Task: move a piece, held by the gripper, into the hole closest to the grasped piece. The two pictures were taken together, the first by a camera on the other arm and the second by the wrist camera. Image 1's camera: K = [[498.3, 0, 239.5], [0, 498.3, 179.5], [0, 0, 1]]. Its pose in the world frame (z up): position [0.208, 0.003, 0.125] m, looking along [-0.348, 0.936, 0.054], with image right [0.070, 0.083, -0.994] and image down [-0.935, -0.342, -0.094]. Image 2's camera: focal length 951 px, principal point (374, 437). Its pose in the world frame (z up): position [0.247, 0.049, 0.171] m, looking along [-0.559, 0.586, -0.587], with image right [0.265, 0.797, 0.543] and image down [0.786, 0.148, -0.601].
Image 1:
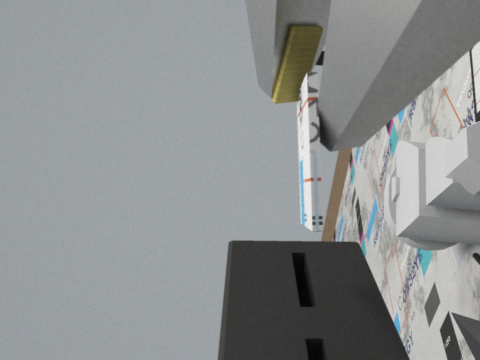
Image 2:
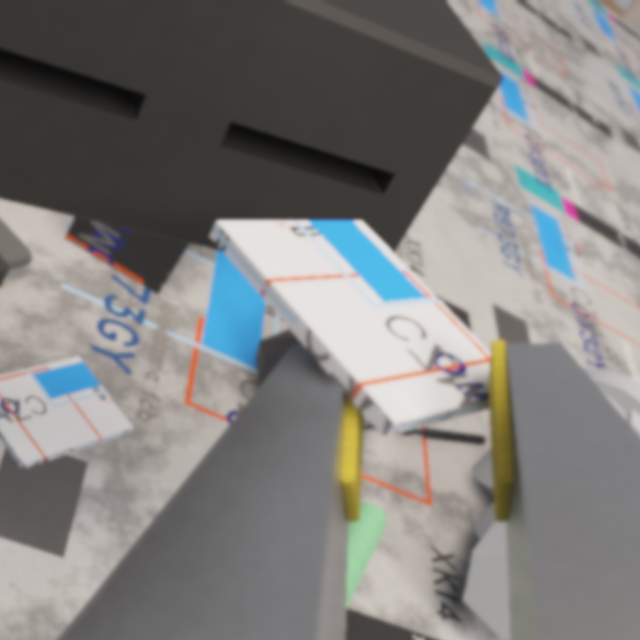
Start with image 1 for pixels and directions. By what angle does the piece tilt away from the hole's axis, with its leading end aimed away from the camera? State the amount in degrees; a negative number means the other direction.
-21.2
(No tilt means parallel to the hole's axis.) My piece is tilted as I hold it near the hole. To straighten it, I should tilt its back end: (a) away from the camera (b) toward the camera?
b
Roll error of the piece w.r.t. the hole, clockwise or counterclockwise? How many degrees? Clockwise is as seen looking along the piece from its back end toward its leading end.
Clockwise, 0.1 degrees
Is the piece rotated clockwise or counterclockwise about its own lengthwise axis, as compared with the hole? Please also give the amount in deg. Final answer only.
Clockwise, 0.1 degrees
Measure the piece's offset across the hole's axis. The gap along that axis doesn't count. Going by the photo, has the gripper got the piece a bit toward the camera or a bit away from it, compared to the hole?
A bit toward the camera, 8.1 mm.
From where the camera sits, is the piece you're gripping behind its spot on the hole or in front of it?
In front
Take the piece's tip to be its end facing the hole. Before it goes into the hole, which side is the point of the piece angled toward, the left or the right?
It's angled toward the right.
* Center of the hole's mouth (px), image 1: (302, 277)
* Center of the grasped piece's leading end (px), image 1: (310, 227)
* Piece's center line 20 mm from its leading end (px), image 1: (307, 138)
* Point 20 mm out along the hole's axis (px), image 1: (306, 203)
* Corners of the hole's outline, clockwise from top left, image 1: (291, 252), (305, 252), (316, 307), (300, 306)
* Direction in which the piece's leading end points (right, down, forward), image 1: [0.03, 1.00, -0.03]
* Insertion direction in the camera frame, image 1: [0.00, 0.94, 0.34]
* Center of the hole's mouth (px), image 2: (311, 160)
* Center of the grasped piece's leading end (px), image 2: (290, 226)
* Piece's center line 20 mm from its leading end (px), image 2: (392, 337)
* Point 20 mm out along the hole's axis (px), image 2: (354, 252)
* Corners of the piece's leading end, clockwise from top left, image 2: (215, 219), (361, 219), (353, 233), (208, 234)
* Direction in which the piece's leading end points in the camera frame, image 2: [-0.60, -0.70, 0.38]
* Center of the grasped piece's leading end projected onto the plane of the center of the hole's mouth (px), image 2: (256, 145)
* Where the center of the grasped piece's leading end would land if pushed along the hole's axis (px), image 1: (307, 295)
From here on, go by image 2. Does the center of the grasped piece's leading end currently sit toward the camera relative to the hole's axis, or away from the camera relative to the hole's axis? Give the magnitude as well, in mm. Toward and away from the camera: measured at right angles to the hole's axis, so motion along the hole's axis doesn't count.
Toward, 5.7 mm
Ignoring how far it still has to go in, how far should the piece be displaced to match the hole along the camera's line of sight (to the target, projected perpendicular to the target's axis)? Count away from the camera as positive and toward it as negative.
+5.7 mm
